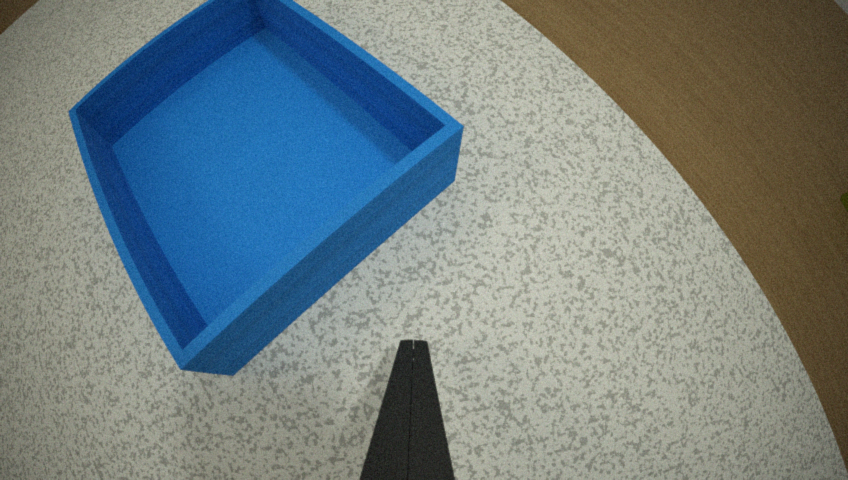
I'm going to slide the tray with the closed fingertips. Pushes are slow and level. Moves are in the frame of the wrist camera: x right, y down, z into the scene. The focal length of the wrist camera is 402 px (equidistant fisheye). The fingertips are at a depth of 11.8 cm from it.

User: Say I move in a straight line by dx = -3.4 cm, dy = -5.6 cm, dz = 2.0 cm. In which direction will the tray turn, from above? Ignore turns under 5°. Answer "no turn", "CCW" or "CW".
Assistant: CCW

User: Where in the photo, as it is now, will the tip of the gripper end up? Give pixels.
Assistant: (318, 172)

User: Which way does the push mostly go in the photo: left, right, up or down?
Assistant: up

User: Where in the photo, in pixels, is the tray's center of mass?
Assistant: (234, 143)
